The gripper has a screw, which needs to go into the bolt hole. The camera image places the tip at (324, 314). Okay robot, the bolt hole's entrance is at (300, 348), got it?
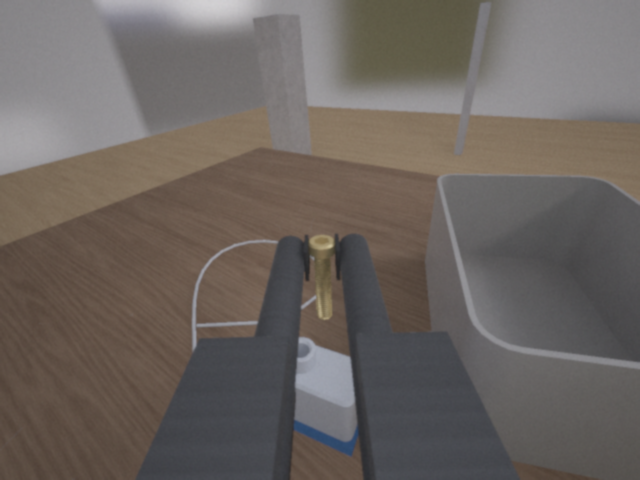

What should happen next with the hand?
Move the screw 14 mm left and 11 mm to the near side. Then push it straight in.
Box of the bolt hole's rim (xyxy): [291, 341, 309, 356]
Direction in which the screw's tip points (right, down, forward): [0.04, 0.87, 0.49]
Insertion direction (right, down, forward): [0.04, 0.87, 0.49]
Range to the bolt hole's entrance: 16.1 cm
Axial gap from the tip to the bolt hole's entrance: 11 mm
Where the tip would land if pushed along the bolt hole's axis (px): (325, 329)
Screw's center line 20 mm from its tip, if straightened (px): (323, 283)
